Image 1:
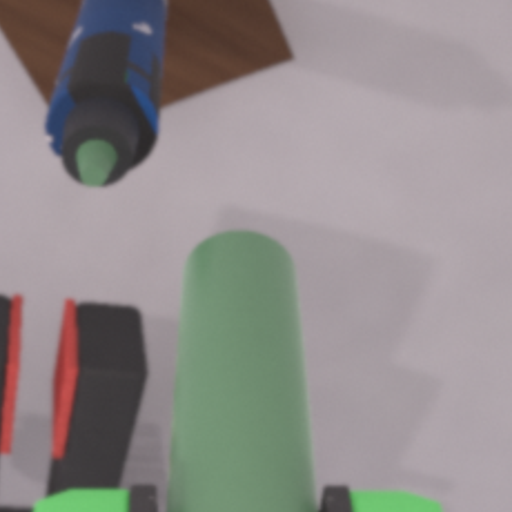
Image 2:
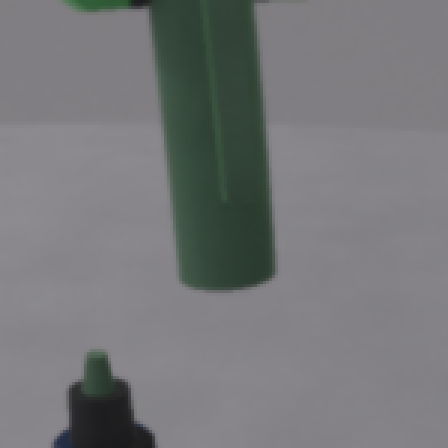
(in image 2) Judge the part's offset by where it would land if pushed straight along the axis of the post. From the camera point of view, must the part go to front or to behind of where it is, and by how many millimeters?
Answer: To behind, 2.2 mm

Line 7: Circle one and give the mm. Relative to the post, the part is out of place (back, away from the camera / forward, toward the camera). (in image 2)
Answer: Forward, toward the camera, 2.2 mm

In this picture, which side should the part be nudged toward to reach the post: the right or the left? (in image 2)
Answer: It should be nudged toward the left.

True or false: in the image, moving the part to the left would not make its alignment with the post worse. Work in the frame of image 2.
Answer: True

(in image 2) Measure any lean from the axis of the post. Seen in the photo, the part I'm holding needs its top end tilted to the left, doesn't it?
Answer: No

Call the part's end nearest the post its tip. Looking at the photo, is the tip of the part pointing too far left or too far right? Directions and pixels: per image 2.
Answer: It's pointing too far right.
